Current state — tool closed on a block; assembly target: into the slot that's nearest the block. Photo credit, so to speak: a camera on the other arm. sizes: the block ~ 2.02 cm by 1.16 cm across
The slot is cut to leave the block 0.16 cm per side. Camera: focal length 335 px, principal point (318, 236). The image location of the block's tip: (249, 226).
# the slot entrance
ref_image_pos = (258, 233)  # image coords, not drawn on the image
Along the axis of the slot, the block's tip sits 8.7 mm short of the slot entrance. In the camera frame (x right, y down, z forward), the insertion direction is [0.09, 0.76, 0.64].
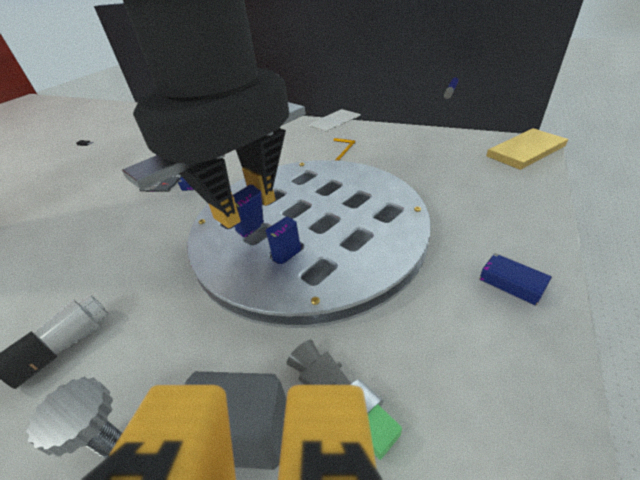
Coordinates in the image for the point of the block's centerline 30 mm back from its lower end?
(245, 199)

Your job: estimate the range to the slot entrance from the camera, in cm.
26.0 cm

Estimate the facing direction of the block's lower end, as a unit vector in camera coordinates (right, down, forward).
[-0.07, 0.60, 0.80]

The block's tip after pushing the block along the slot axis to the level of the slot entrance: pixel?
(252, 235)

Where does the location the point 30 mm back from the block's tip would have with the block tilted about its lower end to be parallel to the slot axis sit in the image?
(240, 192)

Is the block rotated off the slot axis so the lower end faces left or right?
Left

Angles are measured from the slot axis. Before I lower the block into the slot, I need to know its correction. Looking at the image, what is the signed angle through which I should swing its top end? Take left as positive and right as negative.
5°

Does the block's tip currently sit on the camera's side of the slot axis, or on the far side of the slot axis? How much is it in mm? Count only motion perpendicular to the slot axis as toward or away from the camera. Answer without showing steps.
Camera's side, 0.5 mm

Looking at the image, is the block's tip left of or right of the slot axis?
Left

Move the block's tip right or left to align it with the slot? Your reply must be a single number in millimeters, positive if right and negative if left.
+5.1

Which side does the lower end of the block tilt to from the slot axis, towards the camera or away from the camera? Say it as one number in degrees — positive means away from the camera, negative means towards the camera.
+15

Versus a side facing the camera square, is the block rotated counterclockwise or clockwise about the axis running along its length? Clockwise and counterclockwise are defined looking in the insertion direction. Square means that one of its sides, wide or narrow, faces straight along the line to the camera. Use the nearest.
Counterclockwise
